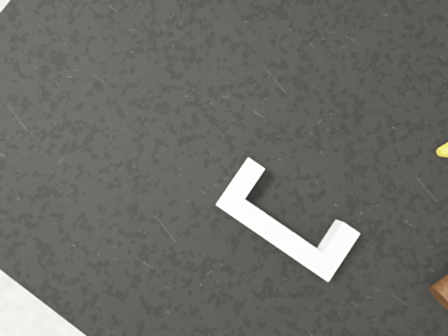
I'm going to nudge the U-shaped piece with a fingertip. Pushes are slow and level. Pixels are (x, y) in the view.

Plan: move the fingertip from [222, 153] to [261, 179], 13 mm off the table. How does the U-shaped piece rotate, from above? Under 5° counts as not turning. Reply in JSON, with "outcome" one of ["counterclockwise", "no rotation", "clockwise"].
{"outcome": "clockwise"}
